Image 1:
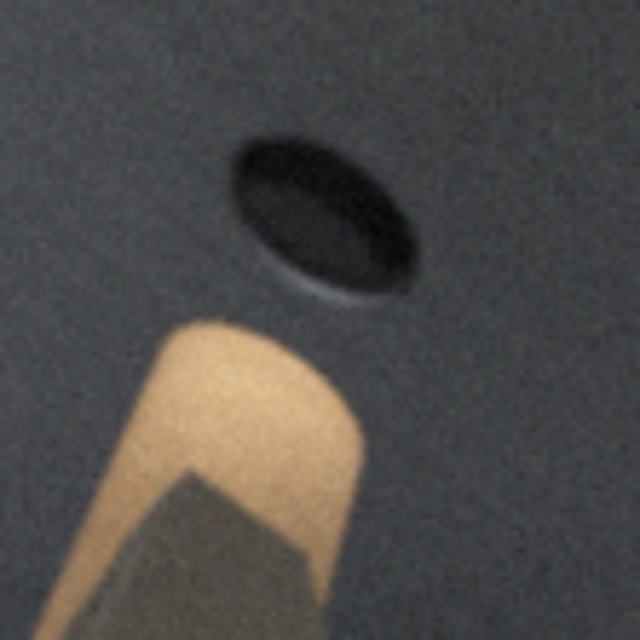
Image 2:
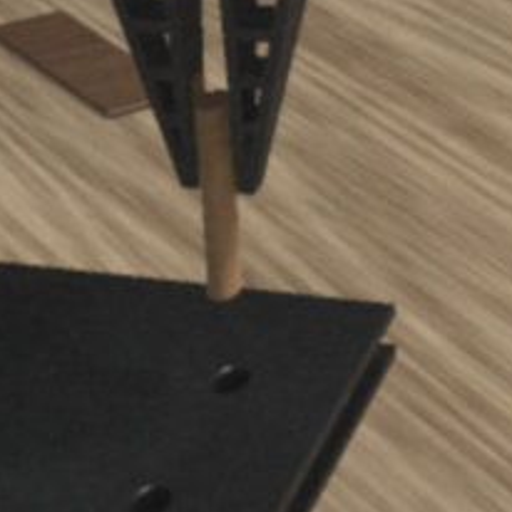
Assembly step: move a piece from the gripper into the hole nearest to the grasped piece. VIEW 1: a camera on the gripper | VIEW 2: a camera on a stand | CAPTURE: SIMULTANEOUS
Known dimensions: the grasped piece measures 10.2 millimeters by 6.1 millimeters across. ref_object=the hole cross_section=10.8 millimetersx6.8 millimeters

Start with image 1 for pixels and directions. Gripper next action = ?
It's lined up and straight, so push it straight in.
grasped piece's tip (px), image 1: [261, 409]
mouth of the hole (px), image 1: [321, 221]
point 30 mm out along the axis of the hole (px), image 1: [220, 517]
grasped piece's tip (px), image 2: [224, 288]
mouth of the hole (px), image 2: [231, 379]
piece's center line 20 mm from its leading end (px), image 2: [219, 193]
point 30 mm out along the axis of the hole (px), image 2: [221, 244]
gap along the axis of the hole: 21 mm
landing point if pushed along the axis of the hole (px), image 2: [231, 380]
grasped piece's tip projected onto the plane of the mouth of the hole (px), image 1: [324, 220]
